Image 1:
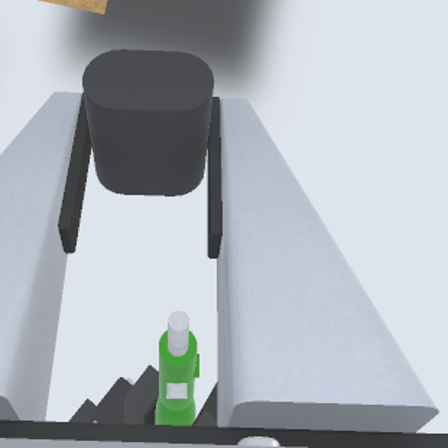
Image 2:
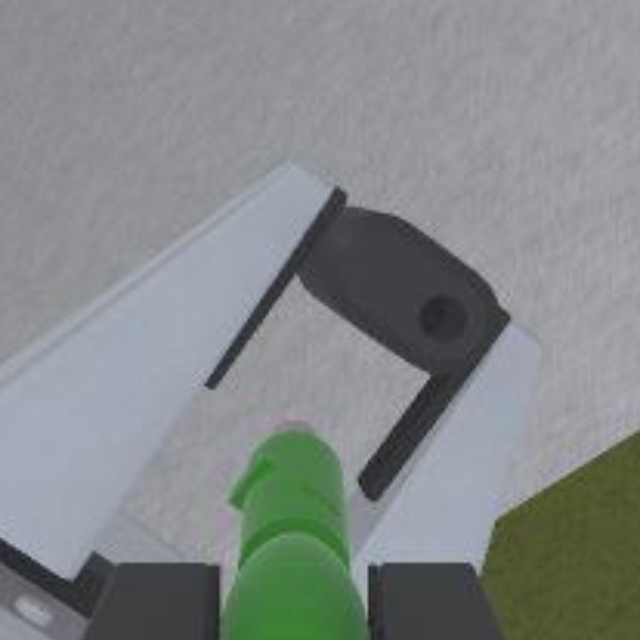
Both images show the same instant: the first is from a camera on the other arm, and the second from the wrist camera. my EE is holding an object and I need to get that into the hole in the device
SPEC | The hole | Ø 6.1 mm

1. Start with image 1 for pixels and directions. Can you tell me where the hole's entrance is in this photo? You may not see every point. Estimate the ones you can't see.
(130, 171)

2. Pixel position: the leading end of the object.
(178, 320)

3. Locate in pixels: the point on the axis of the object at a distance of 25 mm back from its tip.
(177, 366)

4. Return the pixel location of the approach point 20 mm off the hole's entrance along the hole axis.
(133, 210)

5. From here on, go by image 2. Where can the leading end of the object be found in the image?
(294, 442)

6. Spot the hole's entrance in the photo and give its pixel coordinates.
(443, 319)

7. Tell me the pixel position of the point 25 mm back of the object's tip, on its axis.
(294, 515)

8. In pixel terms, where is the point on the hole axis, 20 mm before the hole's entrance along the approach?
(474, 334)

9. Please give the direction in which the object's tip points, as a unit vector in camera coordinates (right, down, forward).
[0.00, -0.38, 0.92]

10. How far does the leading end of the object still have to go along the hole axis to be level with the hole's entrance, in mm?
34 mm

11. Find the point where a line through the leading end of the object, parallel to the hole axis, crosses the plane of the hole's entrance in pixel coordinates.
(263, 402)

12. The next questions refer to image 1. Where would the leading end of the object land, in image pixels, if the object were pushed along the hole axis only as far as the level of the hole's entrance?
(182, 267)

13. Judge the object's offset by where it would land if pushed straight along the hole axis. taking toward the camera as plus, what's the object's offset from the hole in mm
+22 mm

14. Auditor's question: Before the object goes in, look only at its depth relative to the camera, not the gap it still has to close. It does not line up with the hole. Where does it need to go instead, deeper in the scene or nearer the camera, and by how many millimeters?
Deeper in the scene, 22 mm

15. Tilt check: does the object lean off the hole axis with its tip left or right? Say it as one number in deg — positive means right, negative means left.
0.1

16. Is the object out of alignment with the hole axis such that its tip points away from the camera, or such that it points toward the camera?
away

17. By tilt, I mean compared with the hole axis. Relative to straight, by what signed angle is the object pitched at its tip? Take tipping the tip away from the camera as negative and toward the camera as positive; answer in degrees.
-10.1°
